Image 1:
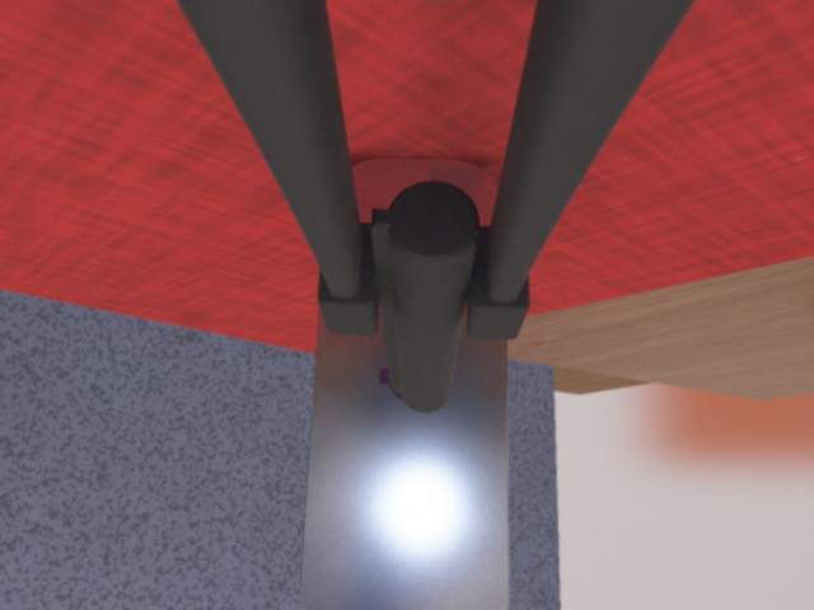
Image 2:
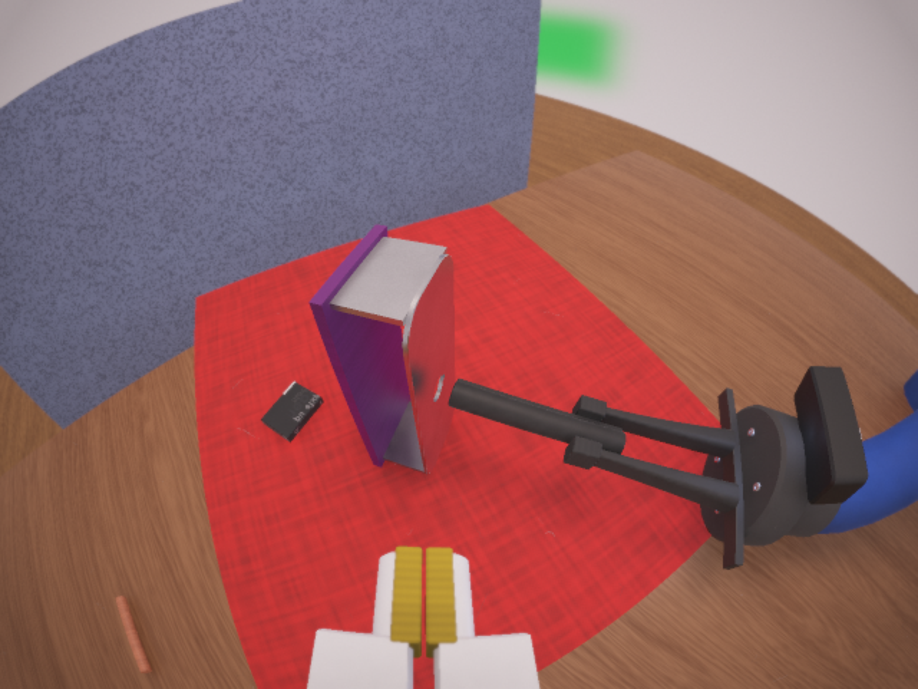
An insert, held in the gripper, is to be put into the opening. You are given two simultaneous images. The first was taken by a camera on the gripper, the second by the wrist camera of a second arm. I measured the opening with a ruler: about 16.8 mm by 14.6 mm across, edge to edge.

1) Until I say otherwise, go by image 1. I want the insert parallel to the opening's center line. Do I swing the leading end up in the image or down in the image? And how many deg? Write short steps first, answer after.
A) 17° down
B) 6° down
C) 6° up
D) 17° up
Leading end at (425,388)
50 mm back along its center line: (428,320)
If it were straight, that would be at (426,346)
The difference has a component of 26.3 px up in the image
At about 4.9 px/mm, that's 26.3 / 4.9 = 5.4 mm
Its tail end leans asin(5.4 / 50) = 6° that way, so its leading end points down in the image
Answer: C
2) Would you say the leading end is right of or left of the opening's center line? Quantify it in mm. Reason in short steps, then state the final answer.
Leading end at (425,388), opening at (413,377)
Gap along the axis ≈ 8.8 mm
Pushed straight in, it lands at (425,393)
Its miss has a component of 11.5 px right
Scale that way ≈ 3.58 px/mm
Offset = 11.5 / 3.58 = 3.2 mm
Answer: right, 3.2 mm
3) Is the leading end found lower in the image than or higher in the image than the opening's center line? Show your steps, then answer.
Leading end at (425,388), opening at (413,377)
Gap along the axis ≈ 8.8 mm
Pushed straight in, it lands at (425,393)
Its miss has a component of 16.5 px down in the image
Scale that way ≈ 3.55 px/mm
Offset = 16.5 / 3.55 = 4.6 mm
Answer: lower
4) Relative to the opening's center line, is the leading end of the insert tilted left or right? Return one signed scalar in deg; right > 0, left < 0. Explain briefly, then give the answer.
Leading end at (425,388)
50 mm back along its center line: (428,320)
If it were straight, that would be at (426,346)
The difference has a component of 2.0 px right
At about 5.04 px/mm, that's 2.0 / 5.04 = 0.4 mm
Its tail end leans asin(0.4 / 50) = 0° that way
Answer: 0
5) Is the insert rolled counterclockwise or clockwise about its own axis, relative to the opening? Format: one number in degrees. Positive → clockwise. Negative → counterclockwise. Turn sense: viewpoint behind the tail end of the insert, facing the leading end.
0
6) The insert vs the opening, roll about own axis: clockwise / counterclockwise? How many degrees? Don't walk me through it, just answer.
0°
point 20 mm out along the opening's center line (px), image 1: (412,362)
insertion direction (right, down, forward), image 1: [0.02, 0.28, 0.96]
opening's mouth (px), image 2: (438,388)
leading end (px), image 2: (452,393)
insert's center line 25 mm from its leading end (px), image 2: (499,408)
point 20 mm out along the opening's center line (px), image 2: (475,398)
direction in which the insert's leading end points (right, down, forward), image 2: [-0.94, -0.30, 0.14]
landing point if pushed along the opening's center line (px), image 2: (435,388)
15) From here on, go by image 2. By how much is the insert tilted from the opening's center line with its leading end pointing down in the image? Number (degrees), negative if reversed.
-4
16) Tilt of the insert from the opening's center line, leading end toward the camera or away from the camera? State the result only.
toward
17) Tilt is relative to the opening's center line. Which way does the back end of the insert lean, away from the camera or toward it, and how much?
Away from the camera, 5 degrees.
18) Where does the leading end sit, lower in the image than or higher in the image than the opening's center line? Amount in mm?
lower, 0.4 mm
